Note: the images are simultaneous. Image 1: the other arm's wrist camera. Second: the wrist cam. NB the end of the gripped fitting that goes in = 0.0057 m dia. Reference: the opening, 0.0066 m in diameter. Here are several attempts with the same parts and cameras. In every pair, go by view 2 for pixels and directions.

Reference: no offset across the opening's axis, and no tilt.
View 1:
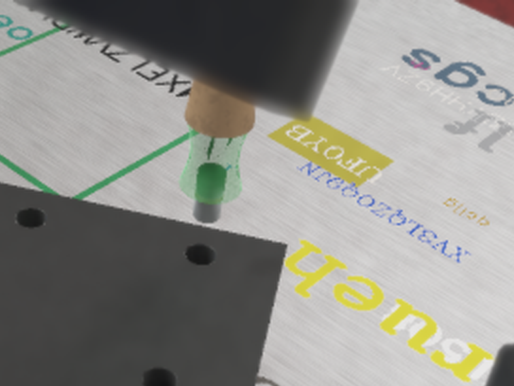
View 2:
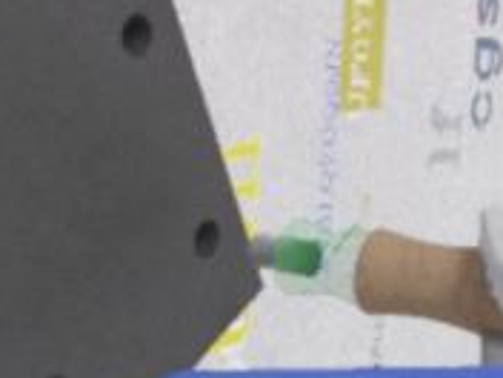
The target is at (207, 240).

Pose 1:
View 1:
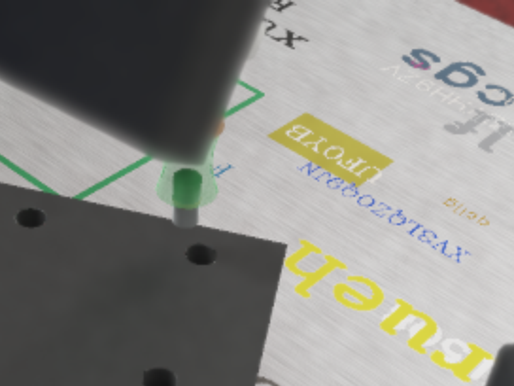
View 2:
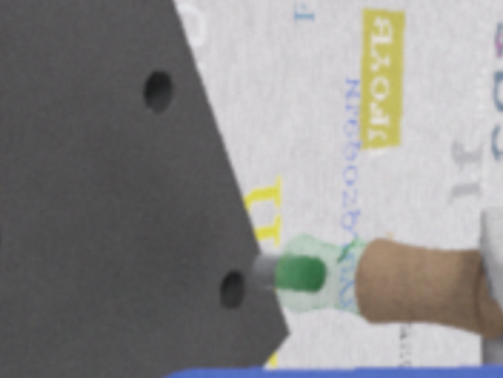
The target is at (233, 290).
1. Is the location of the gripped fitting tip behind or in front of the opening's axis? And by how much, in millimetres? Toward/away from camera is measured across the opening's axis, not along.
In front, 2.0 mm

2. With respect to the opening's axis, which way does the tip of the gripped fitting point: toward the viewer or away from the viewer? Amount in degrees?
Away, 2°

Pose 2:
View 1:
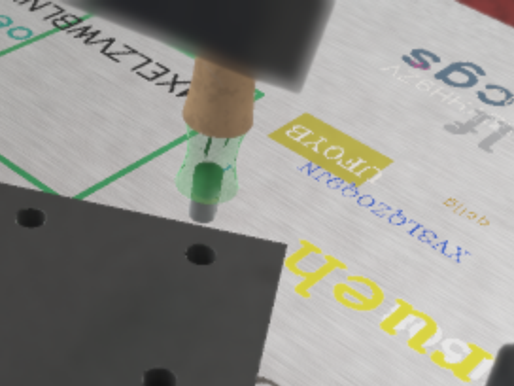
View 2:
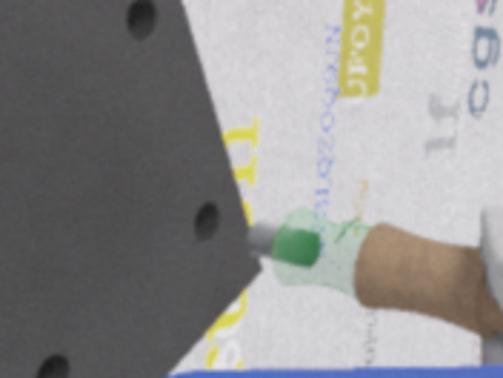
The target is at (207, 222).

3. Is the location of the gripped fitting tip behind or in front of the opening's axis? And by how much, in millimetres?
In front, 1.9 mm

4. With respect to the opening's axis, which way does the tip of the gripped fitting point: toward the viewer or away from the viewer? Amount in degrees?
Toward, 1°

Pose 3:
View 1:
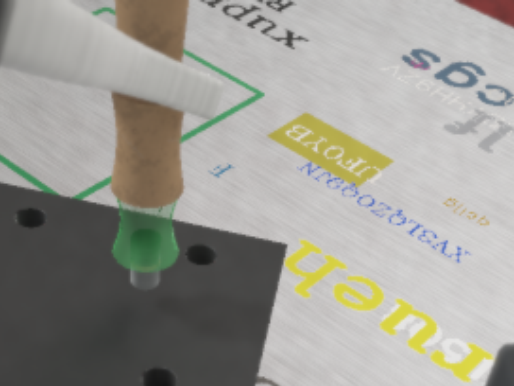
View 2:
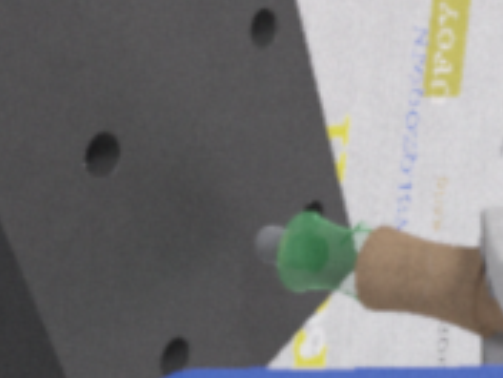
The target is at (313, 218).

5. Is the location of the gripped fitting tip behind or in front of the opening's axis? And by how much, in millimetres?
In front, 18.0 mm

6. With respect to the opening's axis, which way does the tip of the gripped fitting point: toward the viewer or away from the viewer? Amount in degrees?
Away, 2°

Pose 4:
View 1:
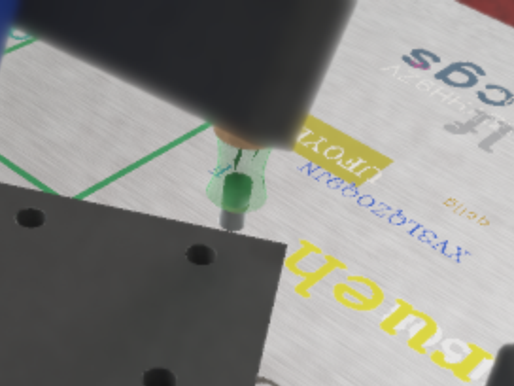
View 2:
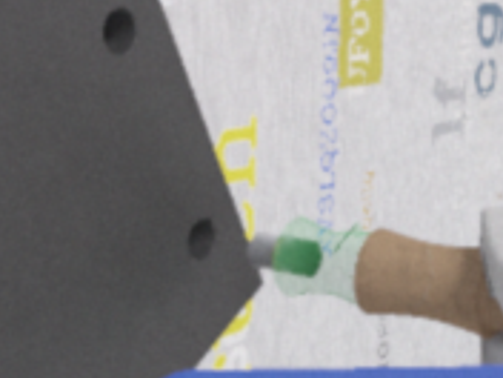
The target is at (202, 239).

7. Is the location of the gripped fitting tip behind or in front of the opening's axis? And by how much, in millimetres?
Behind, 7.0 mm

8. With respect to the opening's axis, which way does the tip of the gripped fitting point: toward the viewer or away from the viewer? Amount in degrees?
0°
